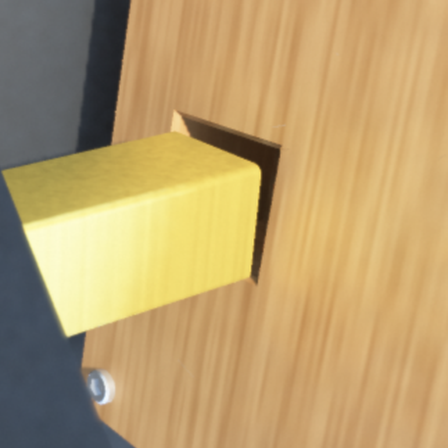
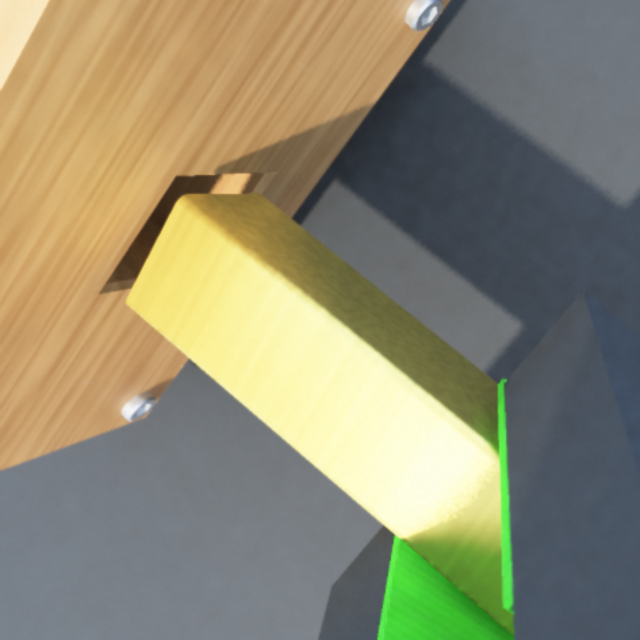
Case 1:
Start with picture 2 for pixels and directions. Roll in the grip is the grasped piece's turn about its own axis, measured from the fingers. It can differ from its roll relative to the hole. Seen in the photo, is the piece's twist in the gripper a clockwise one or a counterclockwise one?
It's a counterclockwise twist.

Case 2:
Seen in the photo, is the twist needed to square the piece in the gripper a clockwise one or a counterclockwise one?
It's a clockwise twist.

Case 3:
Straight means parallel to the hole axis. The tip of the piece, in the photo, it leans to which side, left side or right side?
left

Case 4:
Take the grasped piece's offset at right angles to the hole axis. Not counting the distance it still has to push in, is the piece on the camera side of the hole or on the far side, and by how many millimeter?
On the camera side, 1.9 mm.

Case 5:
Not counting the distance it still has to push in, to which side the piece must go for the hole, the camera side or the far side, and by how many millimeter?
To the far side, 1.9 mm.

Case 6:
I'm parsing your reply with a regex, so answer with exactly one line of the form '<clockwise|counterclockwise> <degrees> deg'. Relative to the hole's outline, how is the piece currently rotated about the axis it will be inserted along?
clockwise 2 deg

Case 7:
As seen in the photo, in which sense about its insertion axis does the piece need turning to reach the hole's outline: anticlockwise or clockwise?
anticlockwise

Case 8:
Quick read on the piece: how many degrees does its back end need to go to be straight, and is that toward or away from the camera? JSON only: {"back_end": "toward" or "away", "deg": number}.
{"back_end": "away", "deg": 4}

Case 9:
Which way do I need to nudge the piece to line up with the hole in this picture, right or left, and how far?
Right, 0.9 mm
